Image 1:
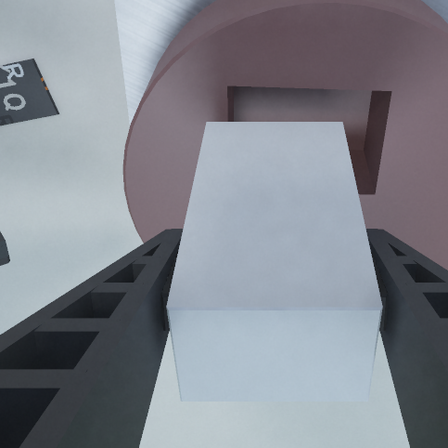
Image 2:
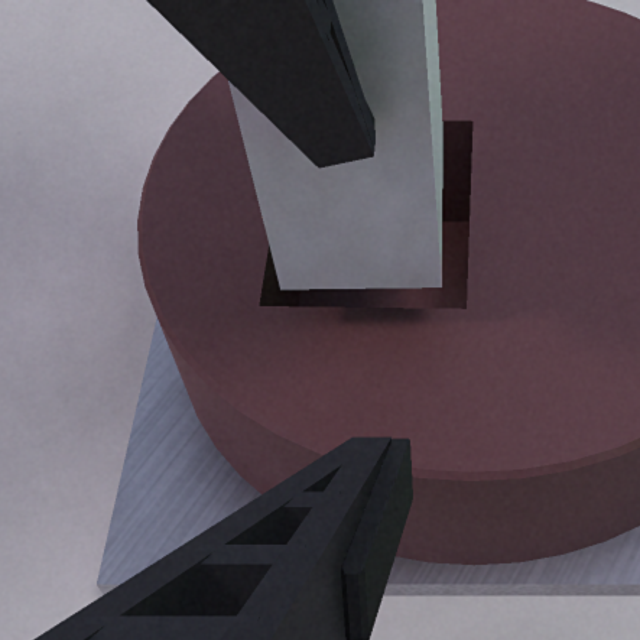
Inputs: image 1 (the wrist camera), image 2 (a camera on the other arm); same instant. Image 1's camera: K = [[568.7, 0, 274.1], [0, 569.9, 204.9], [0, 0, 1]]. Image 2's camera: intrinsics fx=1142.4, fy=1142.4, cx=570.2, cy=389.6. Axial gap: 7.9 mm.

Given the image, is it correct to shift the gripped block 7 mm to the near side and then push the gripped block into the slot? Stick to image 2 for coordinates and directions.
No. That move goes the wrong way. Shift the gripped block 7 mm to the far side. Then guide it straight in.
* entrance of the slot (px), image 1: (305, 143)
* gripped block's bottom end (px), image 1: (274, 161)
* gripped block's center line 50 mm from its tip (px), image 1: (274, 336)
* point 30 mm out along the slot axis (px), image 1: (313, 221)
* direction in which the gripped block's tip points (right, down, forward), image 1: [0.00, -0.57, 0.82]
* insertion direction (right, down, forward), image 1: [0.00, -0.57, 0.82]
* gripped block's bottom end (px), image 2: (366, 205)
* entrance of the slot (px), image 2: (373, 207)
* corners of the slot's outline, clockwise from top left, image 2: (289, 117), (473, 121), (466, 308), (258, 306)
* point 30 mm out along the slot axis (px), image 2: (349, 31)
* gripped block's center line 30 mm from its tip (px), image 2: (340, 14)
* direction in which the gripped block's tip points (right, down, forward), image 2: [-0.05, 0.56, 0.83]
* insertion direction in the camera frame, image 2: [-0.05, 0.56, 0.83]
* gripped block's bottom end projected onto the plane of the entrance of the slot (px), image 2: (372, 246)
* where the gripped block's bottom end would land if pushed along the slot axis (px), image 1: (274, 144)
